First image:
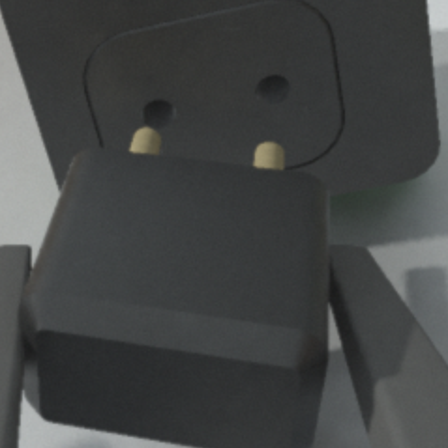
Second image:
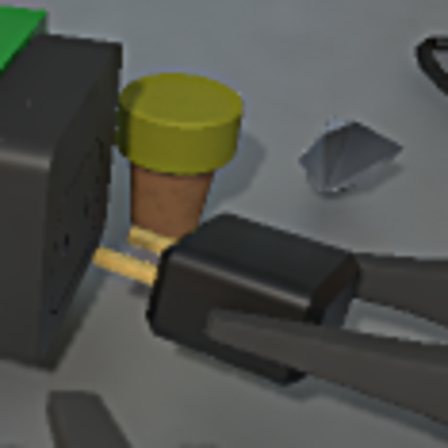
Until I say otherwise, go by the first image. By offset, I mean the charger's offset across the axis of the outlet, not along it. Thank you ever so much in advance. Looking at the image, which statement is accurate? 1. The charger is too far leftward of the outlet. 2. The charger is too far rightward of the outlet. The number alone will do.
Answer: 1
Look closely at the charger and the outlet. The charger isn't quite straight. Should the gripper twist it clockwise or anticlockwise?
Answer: anticlockwise
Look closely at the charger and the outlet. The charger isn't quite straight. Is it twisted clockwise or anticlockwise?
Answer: clockwise
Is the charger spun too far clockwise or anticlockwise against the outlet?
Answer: clockwise
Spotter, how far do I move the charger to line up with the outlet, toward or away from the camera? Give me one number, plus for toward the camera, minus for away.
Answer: +1.6 mm
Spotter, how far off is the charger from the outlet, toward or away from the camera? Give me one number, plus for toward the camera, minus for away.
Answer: -1.6 mm
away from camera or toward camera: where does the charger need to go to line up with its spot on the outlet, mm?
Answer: toward camera, 1.6 mm
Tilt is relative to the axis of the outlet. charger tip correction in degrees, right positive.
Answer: -12.4
